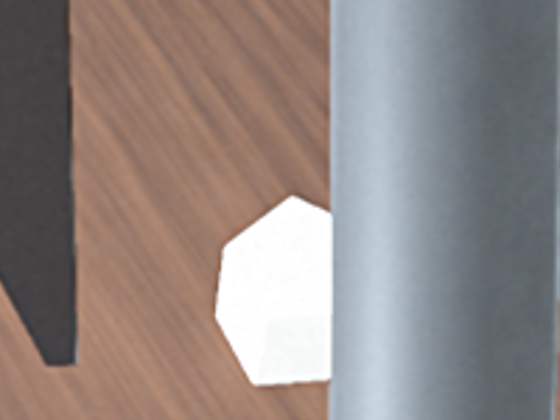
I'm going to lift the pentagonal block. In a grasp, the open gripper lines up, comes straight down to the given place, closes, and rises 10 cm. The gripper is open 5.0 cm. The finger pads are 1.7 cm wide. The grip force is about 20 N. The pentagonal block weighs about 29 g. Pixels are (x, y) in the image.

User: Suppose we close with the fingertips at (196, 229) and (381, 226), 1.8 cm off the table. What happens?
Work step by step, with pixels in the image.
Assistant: Way in: clear.
The fingers overlap it by 1.6 cm from their tips.
They meet a corner or a slope.
That's too steep for friction to hold.
Answer: It slips out as the fingers close.
